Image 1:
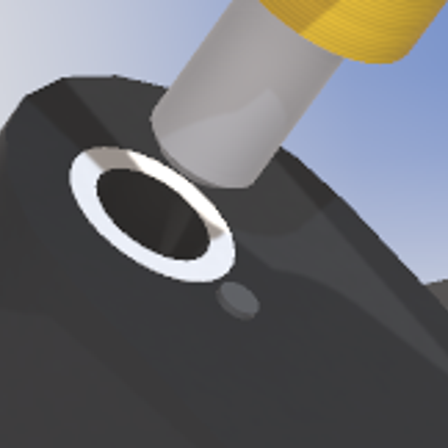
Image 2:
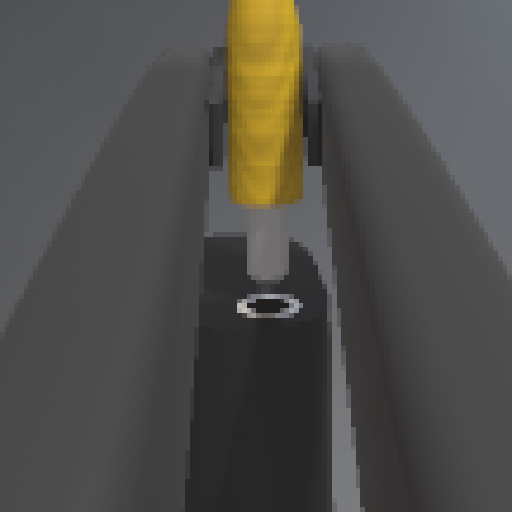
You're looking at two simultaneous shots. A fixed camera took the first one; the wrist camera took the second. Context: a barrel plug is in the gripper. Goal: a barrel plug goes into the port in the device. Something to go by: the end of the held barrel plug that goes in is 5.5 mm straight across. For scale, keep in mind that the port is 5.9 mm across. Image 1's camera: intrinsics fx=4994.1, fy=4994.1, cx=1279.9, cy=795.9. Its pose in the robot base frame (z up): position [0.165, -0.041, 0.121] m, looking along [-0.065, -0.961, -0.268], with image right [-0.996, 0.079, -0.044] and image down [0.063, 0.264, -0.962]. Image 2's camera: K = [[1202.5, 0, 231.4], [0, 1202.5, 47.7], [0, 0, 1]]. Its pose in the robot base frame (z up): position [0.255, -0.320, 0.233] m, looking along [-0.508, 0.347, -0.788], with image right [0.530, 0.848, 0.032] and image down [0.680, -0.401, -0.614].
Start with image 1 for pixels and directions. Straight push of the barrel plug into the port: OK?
Yes. It's lined up and straight, so slide it straight in.
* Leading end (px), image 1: (195, 157)
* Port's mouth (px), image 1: (152, 214)
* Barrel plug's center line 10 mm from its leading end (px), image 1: (308, 2)
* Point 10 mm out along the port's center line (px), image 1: (263, 61)
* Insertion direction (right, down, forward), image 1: [-0.61, 0.64, 0.47]
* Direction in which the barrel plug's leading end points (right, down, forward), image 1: [-0.61, 0.64, 0.47]
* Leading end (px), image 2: (267, 278)
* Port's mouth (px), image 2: (268, 306)
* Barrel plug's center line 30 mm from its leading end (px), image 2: (263, 52)
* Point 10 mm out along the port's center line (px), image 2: (267, 232)
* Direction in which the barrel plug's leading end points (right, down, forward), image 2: [0.02, 0.99, 0.14]
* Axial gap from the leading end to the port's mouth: 3.8 mm
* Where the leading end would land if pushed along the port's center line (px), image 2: (268, 306)
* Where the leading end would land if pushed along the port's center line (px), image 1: (153, 215)
